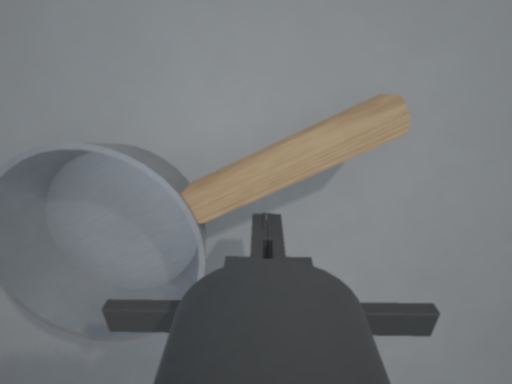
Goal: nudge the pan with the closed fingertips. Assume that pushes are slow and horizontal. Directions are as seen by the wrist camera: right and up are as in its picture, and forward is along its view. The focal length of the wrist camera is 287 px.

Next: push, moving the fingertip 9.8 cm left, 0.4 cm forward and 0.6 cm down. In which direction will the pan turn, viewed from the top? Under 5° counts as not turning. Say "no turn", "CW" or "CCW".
no turn
